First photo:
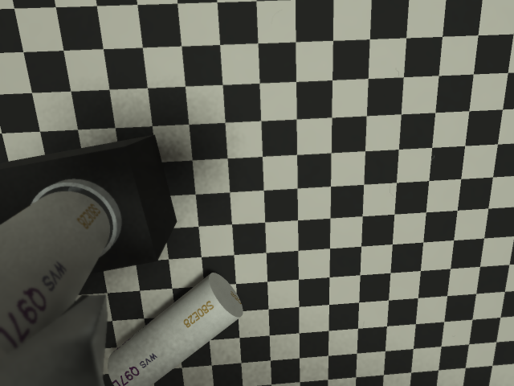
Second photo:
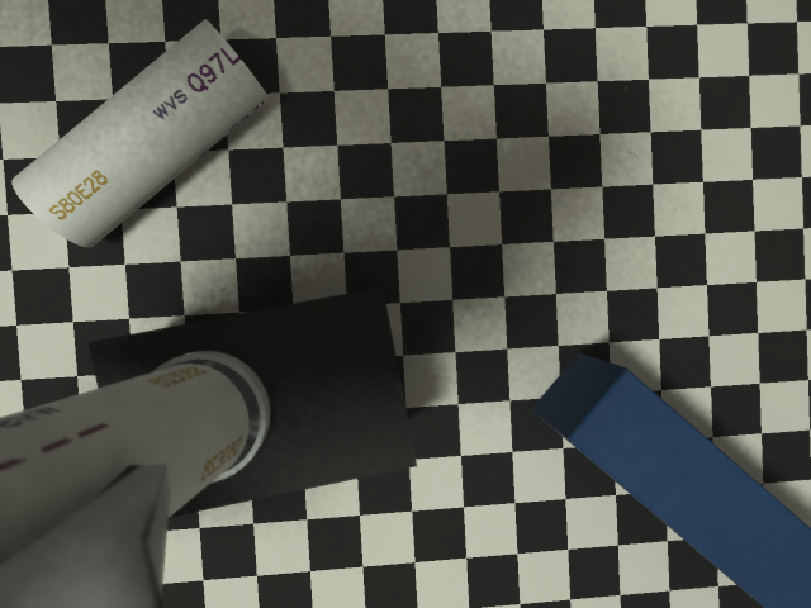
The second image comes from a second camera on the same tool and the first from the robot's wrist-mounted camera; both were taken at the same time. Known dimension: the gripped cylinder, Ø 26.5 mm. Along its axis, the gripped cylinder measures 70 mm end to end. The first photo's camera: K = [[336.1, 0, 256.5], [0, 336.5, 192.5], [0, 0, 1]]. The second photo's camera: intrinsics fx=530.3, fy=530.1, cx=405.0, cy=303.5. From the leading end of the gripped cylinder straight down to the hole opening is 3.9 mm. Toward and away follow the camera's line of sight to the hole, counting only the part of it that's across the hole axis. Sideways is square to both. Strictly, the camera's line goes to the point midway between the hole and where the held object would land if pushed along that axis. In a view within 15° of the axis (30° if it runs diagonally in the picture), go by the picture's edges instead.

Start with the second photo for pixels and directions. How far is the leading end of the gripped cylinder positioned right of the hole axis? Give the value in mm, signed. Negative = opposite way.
-0.4
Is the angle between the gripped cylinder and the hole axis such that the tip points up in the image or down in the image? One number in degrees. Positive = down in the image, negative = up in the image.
0
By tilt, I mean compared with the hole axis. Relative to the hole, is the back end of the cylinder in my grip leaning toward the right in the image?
No
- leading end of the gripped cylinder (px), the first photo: [69, 228]
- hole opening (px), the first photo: [73, 223]
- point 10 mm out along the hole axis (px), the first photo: [58, 234]
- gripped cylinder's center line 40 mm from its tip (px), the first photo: [13, 288]
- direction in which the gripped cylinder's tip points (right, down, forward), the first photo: [-0.21, -0.25, 0.95]
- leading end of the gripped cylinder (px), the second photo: [191, 422]
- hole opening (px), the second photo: [199, 418]
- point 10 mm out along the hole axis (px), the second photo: [183, 430]
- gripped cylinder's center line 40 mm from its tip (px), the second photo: [59, 492]
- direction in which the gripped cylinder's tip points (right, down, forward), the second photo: [0.09, -0.04, 1.00]
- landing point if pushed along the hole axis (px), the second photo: [197, 417]
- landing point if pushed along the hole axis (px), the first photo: [74, 224]
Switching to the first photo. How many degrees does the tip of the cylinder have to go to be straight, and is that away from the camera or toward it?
7°, toward the camera
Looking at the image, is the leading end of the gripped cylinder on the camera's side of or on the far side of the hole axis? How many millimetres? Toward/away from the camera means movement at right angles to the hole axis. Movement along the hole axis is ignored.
camera's side, 0.2 mm
